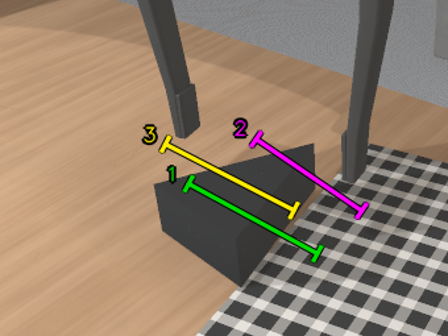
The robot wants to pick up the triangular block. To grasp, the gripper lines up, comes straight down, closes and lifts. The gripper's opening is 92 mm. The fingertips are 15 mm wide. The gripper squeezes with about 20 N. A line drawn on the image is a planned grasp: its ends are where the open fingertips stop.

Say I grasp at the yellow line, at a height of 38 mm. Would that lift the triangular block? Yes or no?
No
